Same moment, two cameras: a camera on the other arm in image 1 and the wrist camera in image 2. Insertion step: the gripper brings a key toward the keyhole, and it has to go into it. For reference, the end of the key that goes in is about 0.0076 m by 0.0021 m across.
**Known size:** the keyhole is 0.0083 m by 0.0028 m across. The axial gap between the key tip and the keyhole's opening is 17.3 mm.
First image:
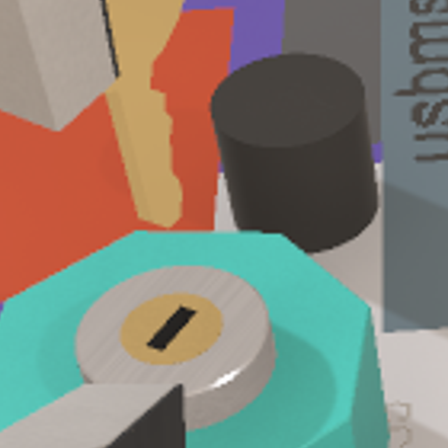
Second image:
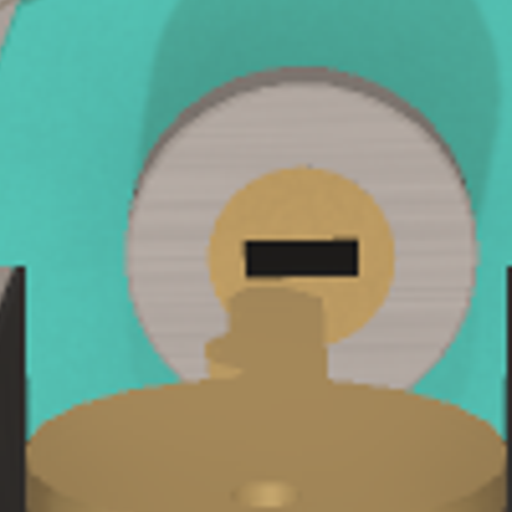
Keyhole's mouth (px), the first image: (171, 328)
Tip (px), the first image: (168, 220)
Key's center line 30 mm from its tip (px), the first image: (117, 19)
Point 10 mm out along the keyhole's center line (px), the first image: (156, 272)
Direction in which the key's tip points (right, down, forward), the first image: [0.03, 0.68, 0.73]
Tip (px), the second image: (265, 301)
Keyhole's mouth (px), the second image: (301, 258)
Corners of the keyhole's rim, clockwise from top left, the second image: (244, 241), (358, 238), (359, 275), (244, 278)
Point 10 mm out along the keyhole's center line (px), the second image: (303, 295)
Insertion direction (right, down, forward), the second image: [0.00, -0.28, 0.96]
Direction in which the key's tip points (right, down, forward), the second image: [0.00, -0.28, 0.96]
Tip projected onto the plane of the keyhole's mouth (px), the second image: (264, 237)
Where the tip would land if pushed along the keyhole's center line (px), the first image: (193, 319)
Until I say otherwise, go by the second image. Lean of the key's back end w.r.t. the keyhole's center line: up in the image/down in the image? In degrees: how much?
0 degrees
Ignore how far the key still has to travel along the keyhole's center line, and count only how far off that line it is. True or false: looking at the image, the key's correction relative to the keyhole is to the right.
True
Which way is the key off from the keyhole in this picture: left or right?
left
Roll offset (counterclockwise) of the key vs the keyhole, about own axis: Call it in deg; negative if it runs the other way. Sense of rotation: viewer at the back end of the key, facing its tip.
-1
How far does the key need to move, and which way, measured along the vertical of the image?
2 mm toward the bottom
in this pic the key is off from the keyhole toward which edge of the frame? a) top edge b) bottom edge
a
